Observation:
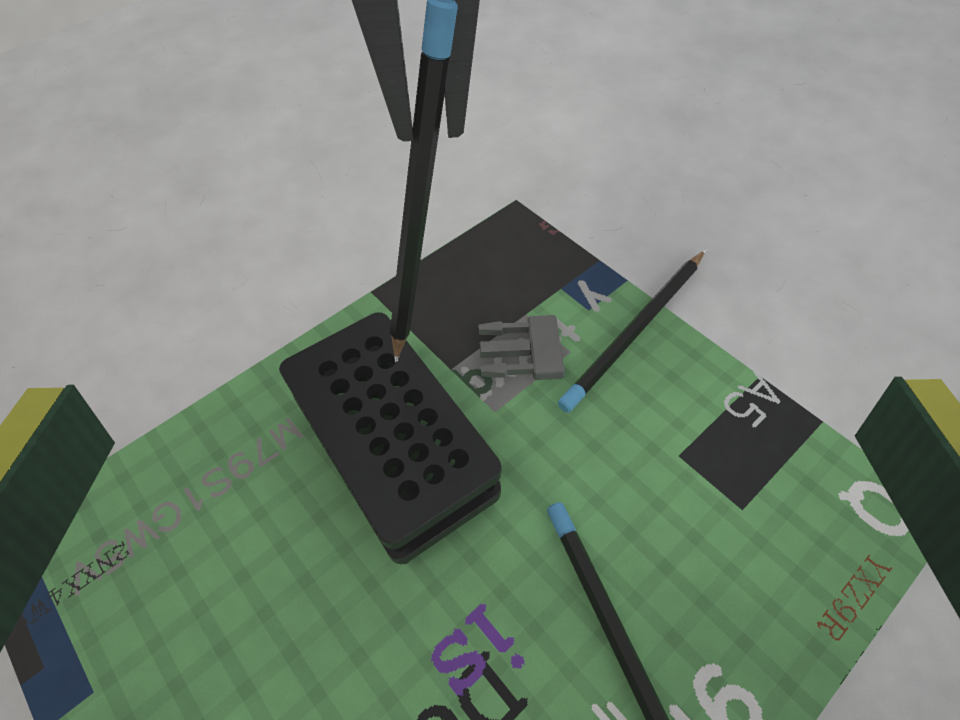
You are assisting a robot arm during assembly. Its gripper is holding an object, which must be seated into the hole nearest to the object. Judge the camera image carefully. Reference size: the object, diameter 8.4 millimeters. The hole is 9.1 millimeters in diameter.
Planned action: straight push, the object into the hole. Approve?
No. Tilt the object's upper end 14° left and 5° closer to the camera, pivoting on its lower end. Shift the object 1.7 mm closer to the camera. Then guide it straight in.
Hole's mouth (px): (399,378)
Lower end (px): (396,361)
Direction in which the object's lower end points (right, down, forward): [-0.19, 0.66, 0.72]
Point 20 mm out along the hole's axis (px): (393,354)
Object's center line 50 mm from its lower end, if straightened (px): (377,287)
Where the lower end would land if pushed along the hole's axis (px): (399,375)
